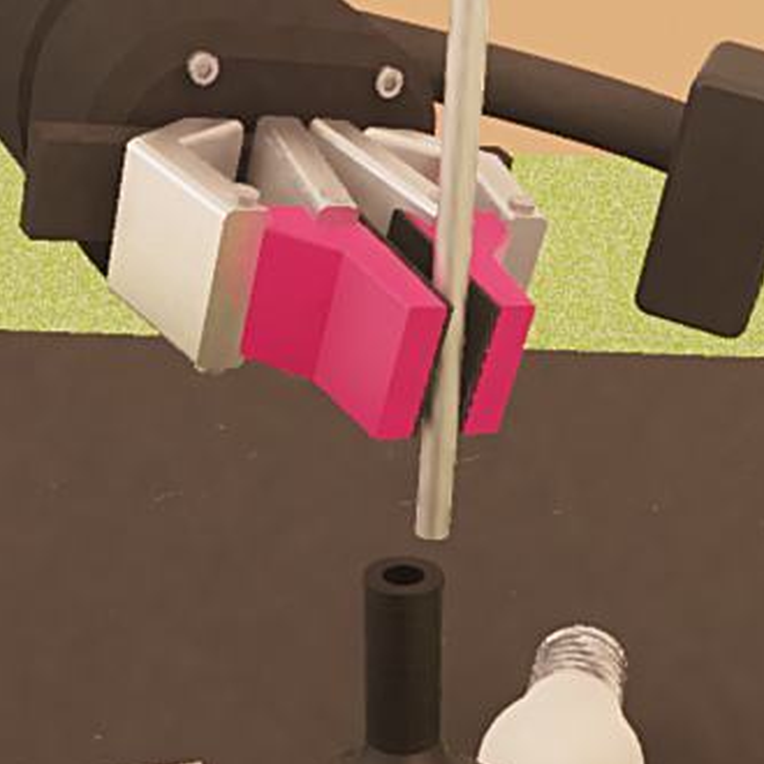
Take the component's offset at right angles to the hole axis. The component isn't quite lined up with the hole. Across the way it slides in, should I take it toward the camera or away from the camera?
away
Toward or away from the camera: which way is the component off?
Toward the camera
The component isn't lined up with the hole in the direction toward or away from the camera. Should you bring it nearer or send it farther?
Farther
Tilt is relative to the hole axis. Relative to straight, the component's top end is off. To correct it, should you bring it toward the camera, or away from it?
toward
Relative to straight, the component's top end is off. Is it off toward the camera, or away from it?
away
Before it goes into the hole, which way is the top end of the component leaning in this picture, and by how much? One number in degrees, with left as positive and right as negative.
-3°
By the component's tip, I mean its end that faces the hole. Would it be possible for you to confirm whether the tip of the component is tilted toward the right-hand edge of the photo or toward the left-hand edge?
It is tilted toward the left-hand edge.
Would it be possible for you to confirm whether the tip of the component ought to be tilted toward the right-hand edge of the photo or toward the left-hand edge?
It ought to be tilted toward the right-hand edge.
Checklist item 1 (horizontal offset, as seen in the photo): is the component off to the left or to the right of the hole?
Right
